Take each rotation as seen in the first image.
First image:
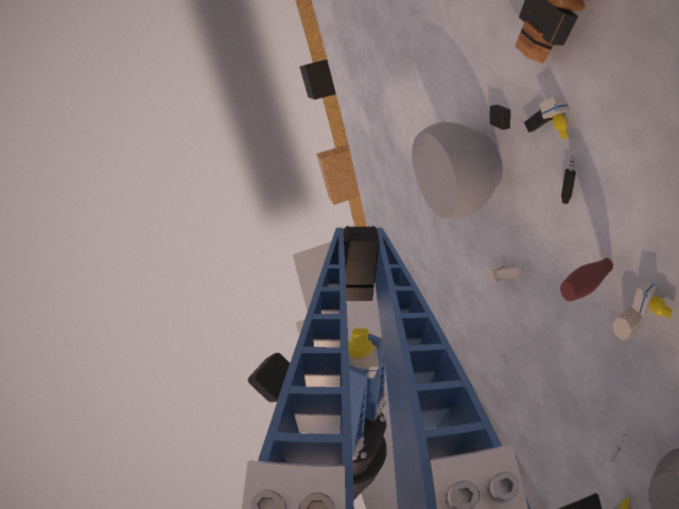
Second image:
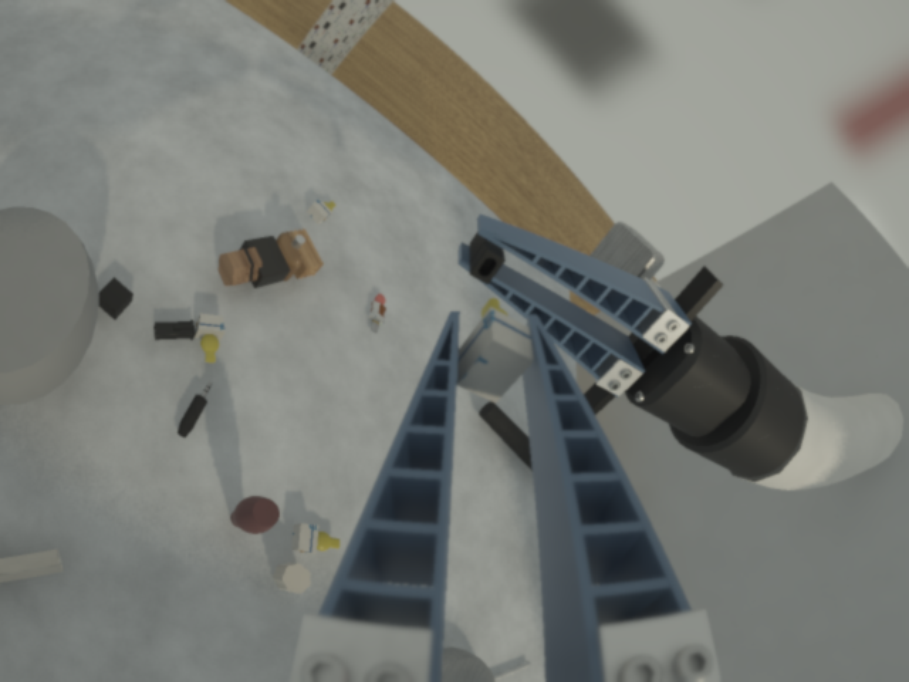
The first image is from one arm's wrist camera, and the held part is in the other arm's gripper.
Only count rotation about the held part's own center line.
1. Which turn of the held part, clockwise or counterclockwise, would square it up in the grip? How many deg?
29° clockwise

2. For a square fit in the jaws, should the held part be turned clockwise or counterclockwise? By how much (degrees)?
29° clockwise
